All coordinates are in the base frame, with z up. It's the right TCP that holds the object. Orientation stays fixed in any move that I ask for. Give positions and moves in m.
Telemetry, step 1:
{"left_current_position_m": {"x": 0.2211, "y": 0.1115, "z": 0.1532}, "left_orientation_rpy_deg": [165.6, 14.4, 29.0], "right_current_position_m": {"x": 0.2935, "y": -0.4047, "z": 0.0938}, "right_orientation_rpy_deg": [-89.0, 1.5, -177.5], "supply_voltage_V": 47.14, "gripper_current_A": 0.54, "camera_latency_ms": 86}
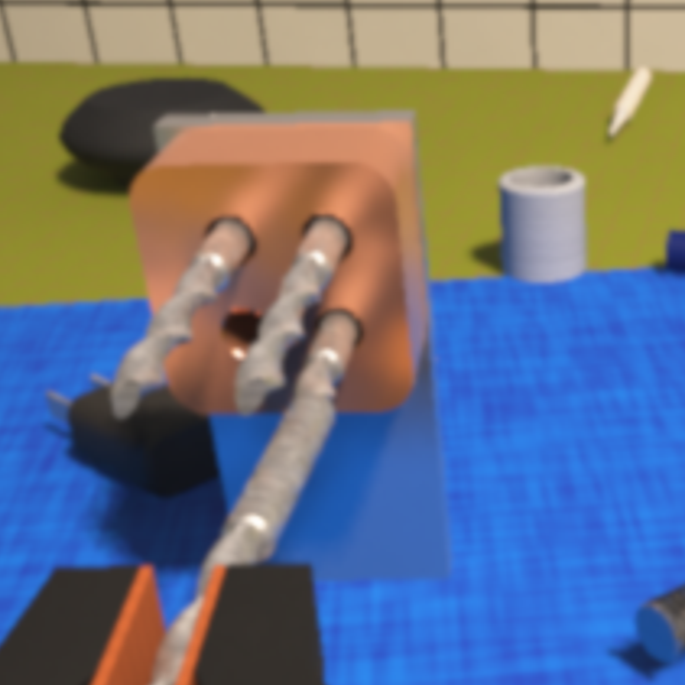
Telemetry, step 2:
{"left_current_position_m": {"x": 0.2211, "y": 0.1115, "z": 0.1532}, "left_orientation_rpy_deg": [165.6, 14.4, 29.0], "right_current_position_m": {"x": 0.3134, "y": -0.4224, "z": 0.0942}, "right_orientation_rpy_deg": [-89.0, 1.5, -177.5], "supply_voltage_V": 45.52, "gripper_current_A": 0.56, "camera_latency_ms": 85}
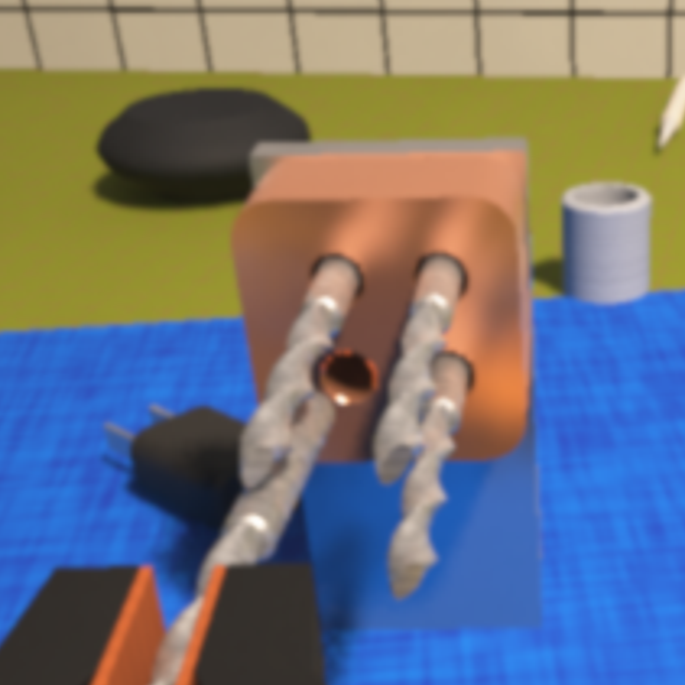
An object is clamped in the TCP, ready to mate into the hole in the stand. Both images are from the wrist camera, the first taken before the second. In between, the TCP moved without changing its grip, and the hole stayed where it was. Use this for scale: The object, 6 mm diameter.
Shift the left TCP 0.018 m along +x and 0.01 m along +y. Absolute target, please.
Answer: {"x": 0.2391, "y": 0.1215, "z": 0.1532}

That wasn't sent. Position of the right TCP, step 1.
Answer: {"x": 0.2935, "y": -0.4047, "z": 0.0938}

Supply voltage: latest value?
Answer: 45.52 V
